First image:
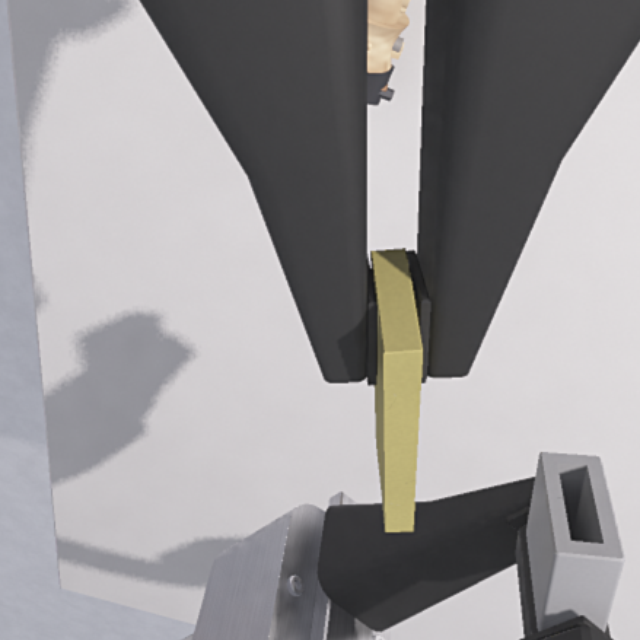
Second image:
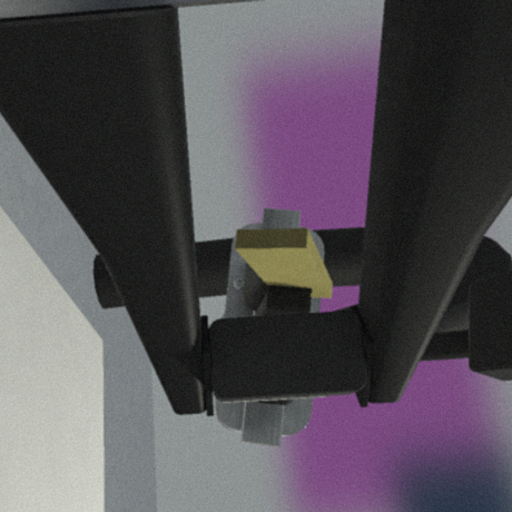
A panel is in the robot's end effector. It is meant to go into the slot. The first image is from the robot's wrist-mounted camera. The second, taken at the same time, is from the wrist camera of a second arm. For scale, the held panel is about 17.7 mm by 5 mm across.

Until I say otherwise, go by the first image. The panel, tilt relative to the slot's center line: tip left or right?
left
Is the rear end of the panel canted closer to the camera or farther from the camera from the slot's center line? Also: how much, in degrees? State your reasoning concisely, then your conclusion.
If it were straight, the panel would be seen about 42° from end-on
It's seen about 25° from end-on
Its rear end leans 42 - 25 = 17° closer to the camera, so its tip points farther from the camera
Final answer: closer, 17°
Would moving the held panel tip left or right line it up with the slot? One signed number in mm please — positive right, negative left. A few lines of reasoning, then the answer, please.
Tip at (393, 486), slot at (579, 501)
Gap along the axis ≈ 2.7 mm
Pushed straight in, it lands at (393, 495)
Its miss has a component of 185.6 px left
Scale that way ≈ 5.63 px/mm
Offset = 185.6 / 5.63 = 33.0 mm
Final answer: 33.0
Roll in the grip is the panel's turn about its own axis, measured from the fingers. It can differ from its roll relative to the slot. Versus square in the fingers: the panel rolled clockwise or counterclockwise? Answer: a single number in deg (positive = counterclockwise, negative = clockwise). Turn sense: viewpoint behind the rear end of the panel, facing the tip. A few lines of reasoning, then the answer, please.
Across its tip, its midline runs from (380, 486) to (407, 485)
Square in the fingers, that would run from (380, 487) to (407, 485)
So it's rolled about 1° clockwise
Final answer: -1
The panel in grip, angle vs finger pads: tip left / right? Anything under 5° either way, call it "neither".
neither
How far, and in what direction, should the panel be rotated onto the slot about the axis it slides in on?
9 degrees clockwise
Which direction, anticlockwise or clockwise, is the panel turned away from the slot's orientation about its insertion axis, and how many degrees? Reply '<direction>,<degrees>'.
anticlockwise,9
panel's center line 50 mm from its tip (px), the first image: (395, 327)
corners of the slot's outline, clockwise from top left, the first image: (557, 463), (587, 465), (604, 543), (570, 540)
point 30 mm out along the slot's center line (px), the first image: (606, 376)
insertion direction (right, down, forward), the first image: [0.07, 0.84, 0.54]
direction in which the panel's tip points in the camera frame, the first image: [0.12, 0.65, 0.75]
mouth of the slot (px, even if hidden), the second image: (271, 374)
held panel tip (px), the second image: (270, 238)
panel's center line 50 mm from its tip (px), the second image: (301, 285)
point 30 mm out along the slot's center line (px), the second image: (262, 387)
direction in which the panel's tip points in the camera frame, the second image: [-0.33, -0.16, -0.93]
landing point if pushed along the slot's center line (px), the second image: (271, 234)
